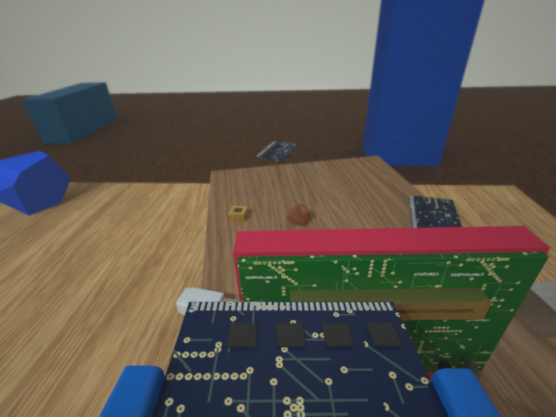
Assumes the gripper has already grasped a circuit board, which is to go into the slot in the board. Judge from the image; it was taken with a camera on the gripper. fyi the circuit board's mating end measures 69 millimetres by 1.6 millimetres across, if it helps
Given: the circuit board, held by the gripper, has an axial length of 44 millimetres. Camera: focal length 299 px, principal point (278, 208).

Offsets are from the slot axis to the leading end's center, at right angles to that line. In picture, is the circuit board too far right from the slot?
No
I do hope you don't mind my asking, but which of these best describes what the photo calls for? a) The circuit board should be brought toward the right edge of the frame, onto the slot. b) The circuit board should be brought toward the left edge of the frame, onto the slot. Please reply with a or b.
a
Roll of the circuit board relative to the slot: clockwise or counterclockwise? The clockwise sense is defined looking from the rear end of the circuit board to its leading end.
Clockwise
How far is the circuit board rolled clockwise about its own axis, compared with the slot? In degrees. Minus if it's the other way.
3
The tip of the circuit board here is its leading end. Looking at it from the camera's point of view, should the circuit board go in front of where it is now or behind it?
behind
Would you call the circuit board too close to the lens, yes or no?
Yes
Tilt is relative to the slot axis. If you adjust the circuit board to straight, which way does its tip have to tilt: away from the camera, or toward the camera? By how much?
Toward the camera, 3 degrees
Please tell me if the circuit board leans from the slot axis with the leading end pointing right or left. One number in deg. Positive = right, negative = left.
-3
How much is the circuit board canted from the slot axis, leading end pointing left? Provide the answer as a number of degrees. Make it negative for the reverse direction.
3
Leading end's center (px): (292, 303)
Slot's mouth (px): (388, 311)
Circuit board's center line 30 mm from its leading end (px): (299, 392)
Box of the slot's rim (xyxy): [303, 309, 474, 314]
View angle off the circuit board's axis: 46°
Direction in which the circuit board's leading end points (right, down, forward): [-0.02, -0.47, 0.88]
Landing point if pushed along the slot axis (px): (291, 280)
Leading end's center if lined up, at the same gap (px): (396, 335)
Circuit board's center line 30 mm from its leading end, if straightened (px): (295, 397)
